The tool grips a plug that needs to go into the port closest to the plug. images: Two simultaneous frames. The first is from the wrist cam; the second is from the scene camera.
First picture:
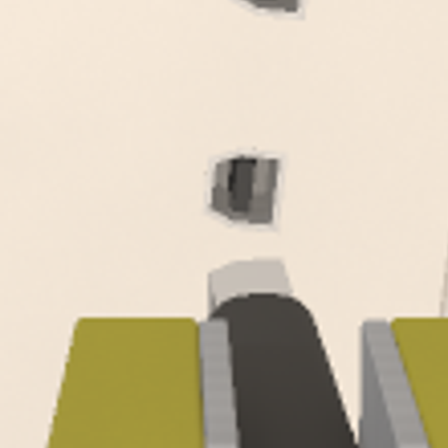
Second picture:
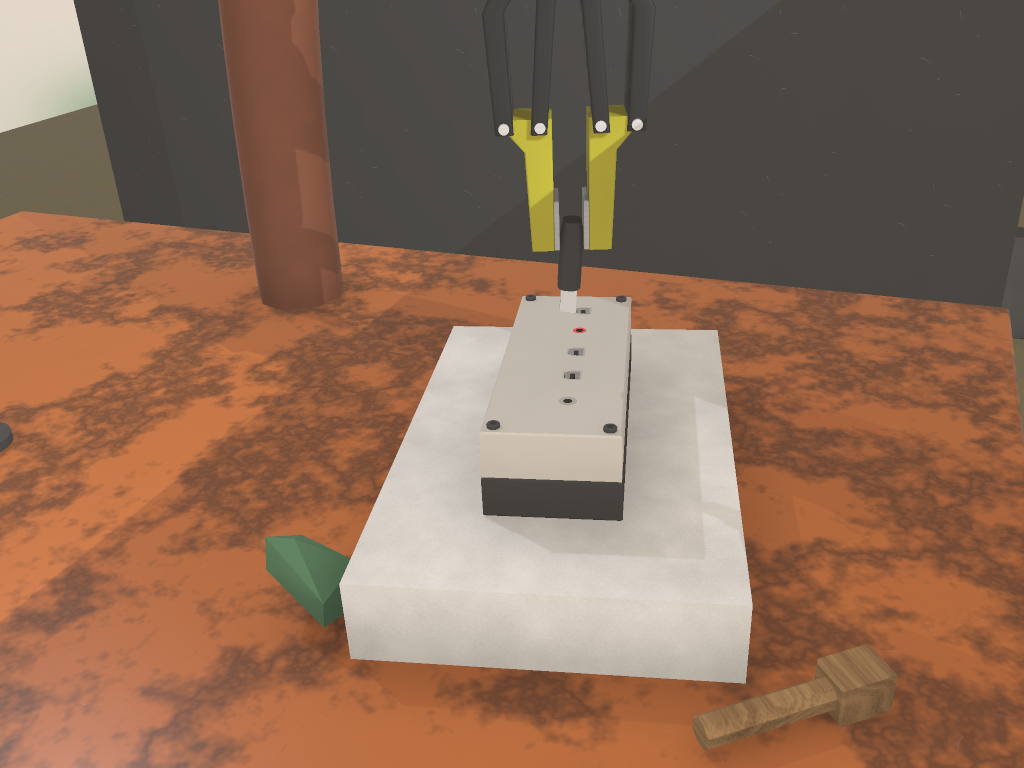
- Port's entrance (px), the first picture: (244, 189)
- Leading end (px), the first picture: (244, 296)
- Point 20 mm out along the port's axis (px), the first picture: (253, 247)
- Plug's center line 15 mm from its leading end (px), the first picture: (263, 366)
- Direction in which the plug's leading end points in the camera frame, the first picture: [-0.07, -0.23, 0.97]
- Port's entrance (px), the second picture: (572, 375)
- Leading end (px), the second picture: (567, 309)
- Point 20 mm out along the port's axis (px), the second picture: (571, 337)
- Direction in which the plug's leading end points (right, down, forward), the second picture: [-0.02, 0.86, 0.52]
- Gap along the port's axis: 34.5 mm
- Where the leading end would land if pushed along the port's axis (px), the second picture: (568, 375)
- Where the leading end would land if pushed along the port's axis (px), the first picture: (230, 188)
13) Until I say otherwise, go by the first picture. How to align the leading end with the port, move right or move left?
Right
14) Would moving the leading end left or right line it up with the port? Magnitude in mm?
1.6 mm right
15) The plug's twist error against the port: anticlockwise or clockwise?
The twist error is anticlockwise.
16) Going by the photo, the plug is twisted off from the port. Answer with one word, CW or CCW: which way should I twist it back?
CW
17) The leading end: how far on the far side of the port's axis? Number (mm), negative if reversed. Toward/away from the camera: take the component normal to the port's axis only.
-0.4
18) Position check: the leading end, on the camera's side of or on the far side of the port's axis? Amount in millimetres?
0.4 mm to the camera's side
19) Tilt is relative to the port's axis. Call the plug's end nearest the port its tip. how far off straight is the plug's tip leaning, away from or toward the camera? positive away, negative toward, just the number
-4°
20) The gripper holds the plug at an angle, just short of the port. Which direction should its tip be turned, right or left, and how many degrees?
Right, 3 degrees
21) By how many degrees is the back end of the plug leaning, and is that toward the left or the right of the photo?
3°, toward the right.
